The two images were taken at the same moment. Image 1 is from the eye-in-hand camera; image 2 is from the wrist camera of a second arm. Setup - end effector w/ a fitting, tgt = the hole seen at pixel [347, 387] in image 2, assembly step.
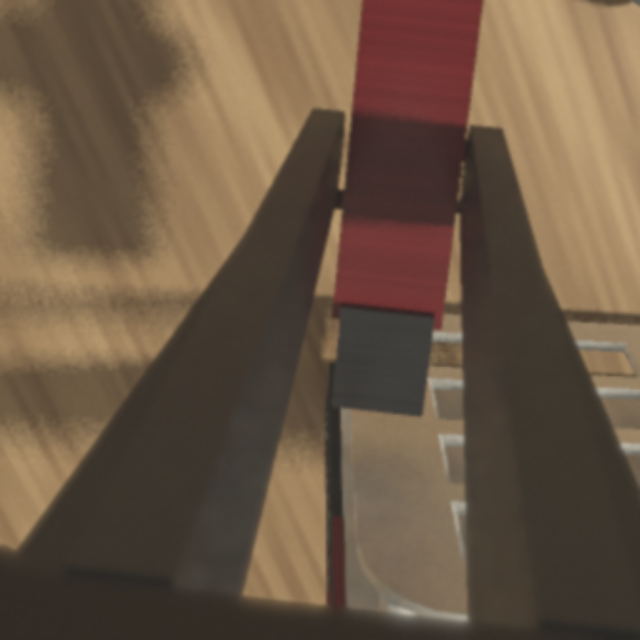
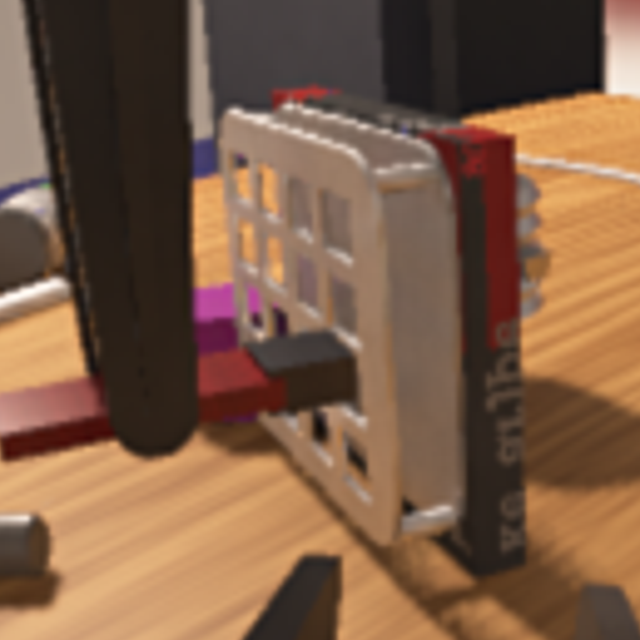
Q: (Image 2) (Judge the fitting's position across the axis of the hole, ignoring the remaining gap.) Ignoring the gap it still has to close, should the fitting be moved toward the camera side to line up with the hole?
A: No

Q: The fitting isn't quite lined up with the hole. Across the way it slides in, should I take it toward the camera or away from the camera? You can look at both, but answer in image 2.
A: away

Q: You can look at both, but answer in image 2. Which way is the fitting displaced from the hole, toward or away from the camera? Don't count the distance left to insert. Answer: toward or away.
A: toward

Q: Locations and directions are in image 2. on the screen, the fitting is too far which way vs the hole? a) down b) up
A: b

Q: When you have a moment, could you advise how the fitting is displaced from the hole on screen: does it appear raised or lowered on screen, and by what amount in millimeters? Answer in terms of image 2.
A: Raised, 4.9 mm

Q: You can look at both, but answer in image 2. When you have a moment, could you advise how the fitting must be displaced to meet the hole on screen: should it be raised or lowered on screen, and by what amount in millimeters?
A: Lowered, 4.9 mm

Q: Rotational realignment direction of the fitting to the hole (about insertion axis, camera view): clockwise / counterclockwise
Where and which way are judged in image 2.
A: counterclockwise

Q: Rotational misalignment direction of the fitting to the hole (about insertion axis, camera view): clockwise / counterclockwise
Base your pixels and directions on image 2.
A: clockwise
